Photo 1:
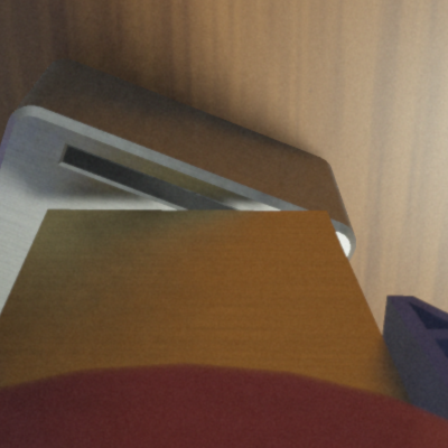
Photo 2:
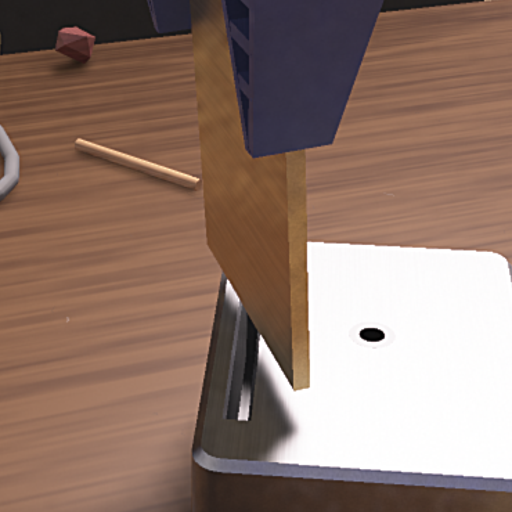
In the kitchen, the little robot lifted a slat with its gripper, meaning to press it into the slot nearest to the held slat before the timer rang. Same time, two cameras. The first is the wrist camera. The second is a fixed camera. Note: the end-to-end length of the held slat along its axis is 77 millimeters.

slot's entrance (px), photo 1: [193, 204]
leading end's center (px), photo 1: [186, 216]
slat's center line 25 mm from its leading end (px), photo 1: [186, 264]
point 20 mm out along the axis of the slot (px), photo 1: [190, 243]
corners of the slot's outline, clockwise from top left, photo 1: [67, 146], [322, 243], [314, 258], [61, 163]
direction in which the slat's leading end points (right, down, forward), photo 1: [0.02, -0.38, 0.93]
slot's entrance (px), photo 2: [248, 327]
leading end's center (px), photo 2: [254, 309]
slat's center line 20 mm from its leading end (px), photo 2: [250, 230]
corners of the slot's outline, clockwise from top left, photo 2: [248, 253], [266, 254], [247, 418], [226, 416]
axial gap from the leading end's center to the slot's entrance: 5.5 mm
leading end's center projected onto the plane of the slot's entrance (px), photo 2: [253, 330]
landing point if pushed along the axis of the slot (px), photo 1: [187, 206]

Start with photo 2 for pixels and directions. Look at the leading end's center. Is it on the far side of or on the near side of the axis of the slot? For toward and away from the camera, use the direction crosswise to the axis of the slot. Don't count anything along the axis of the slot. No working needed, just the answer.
near side

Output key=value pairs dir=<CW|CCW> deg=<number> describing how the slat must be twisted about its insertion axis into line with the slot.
dir=CW deg=21.5

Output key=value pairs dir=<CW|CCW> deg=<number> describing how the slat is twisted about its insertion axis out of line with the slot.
dir=CCW deg=21.5

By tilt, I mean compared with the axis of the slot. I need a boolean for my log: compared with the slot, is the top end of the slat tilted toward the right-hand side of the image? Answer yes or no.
no

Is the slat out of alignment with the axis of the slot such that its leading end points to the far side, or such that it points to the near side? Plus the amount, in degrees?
0.9 degrees to the near side
